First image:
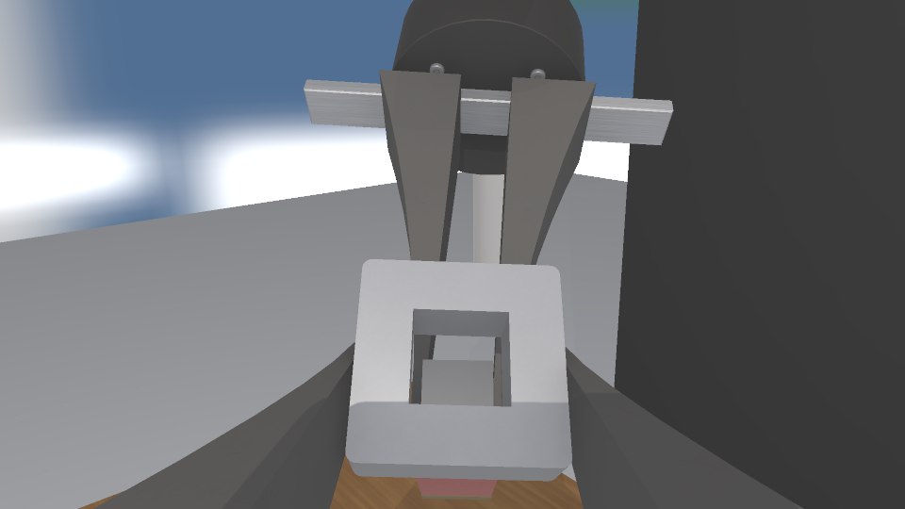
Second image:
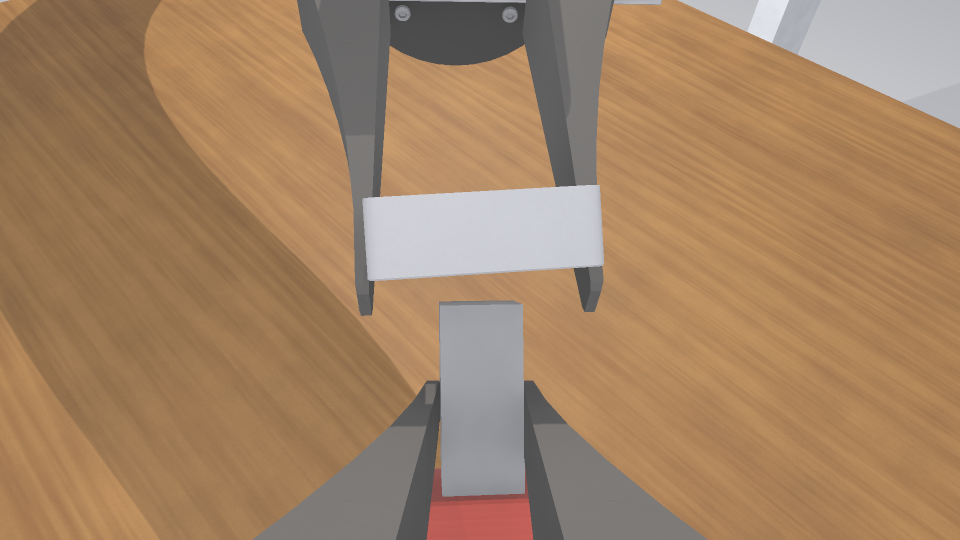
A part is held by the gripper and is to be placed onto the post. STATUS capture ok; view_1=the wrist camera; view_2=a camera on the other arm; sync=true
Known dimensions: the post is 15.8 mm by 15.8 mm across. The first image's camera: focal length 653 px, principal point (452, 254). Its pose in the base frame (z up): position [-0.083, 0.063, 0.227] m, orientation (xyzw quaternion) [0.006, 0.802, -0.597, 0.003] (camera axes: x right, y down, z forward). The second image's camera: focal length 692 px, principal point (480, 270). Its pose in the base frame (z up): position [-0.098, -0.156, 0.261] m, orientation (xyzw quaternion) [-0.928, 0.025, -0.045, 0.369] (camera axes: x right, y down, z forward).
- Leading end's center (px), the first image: (456, 378)
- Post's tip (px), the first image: (457, 394)
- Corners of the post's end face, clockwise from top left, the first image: (422, 359), (493, 360), (493, 432), (420, 430)
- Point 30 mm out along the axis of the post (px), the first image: (457, 351)
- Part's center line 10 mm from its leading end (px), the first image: (459, 362)
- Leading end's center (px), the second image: (479, 270)
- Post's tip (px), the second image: (478, 302)
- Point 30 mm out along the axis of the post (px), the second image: (476, 153)
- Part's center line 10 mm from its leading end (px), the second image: (476, 220)
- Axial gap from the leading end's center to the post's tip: 7 mm
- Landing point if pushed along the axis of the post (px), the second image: (480, 303)
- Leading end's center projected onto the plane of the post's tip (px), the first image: (456, 386)
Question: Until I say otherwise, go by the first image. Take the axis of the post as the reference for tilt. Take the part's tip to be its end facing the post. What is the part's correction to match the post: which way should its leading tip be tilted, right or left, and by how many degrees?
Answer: Right, 3.0 degrees
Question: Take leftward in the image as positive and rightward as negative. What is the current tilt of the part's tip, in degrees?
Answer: 3.0°
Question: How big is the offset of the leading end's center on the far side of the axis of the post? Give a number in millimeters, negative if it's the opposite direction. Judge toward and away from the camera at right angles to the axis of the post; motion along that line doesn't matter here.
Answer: 2
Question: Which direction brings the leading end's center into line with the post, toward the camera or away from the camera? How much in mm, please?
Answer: Toward, 2 mm
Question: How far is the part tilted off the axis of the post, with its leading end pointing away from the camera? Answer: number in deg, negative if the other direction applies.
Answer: -1.4
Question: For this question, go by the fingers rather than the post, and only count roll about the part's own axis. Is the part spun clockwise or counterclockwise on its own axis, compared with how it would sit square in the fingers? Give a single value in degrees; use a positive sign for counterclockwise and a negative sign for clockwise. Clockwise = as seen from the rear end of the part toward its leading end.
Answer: 0.0
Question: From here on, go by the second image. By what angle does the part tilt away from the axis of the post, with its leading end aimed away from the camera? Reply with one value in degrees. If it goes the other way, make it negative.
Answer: 1.6
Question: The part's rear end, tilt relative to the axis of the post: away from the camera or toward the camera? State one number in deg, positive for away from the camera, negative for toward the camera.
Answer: -1.6
